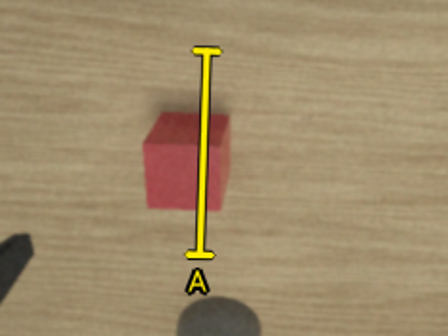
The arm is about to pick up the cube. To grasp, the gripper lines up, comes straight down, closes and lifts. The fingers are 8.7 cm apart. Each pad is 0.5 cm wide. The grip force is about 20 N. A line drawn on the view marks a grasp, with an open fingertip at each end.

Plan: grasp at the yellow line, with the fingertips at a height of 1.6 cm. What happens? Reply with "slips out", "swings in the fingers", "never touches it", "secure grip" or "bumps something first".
secure grip
